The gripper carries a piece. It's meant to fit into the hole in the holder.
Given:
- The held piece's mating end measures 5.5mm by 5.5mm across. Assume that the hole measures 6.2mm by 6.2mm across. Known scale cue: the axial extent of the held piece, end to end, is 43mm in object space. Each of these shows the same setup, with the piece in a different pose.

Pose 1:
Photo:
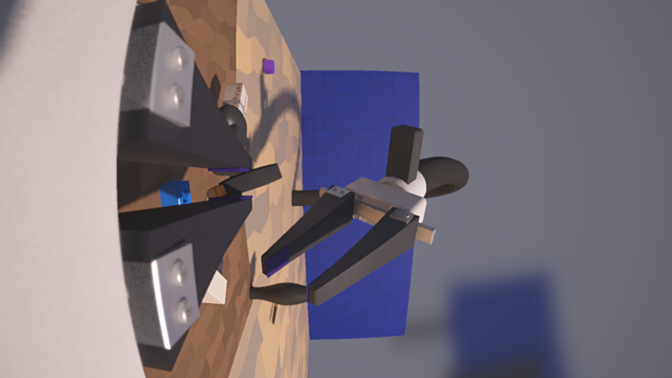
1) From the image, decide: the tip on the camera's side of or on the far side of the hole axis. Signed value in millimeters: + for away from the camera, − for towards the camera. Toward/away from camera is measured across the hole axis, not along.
3.6
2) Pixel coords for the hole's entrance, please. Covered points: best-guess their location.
(185, 196)
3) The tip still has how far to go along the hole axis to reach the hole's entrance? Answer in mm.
12.2 mm

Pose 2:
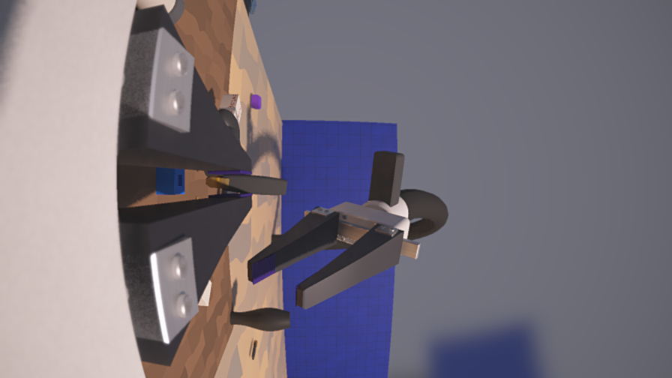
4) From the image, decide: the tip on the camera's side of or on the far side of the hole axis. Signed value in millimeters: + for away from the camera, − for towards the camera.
-6.1
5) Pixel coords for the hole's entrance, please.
(180, 180)
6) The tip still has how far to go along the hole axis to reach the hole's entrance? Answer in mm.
17.4 mm

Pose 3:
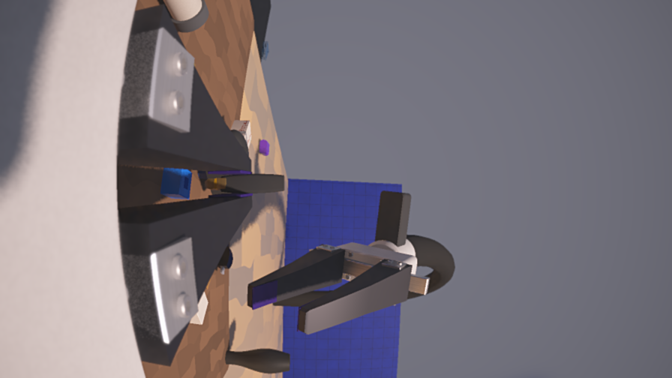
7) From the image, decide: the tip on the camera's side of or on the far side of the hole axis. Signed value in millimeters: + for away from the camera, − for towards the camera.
0.0
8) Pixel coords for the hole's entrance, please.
(186, 183)
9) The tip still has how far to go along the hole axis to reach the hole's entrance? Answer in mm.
11.5 mm

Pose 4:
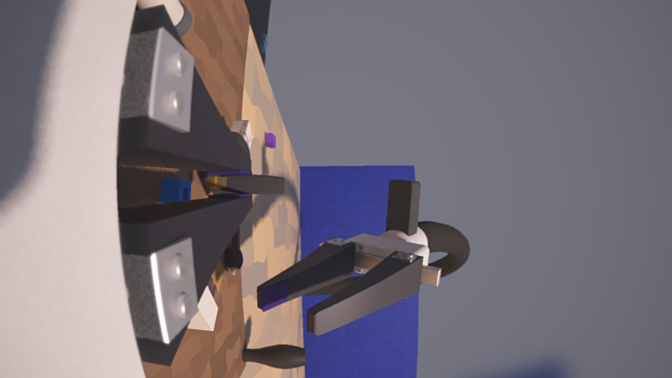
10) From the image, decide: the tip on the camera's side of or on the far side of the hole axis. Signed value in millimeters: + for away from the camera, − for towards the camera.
1.2
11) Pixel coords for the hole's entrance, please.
(185, 193)
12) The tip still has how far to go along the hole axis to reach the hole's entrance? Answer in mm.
11.6 mm

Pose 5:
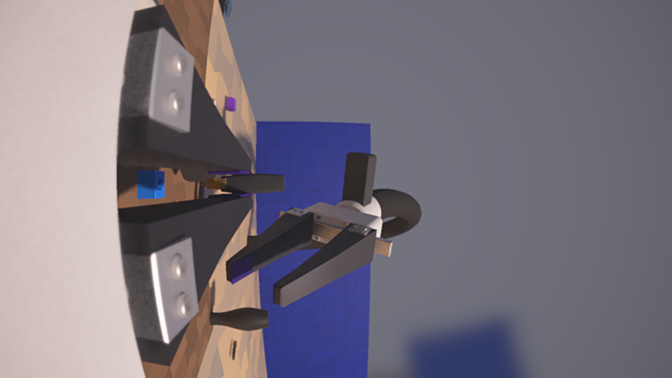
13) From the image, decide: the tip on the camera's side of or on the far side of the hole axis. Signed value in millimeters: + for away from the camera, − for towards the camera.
-5.8
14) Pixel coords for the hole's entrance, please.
(160, 184)
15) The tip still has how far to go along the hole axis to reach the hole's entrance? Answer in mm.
28.9 mm
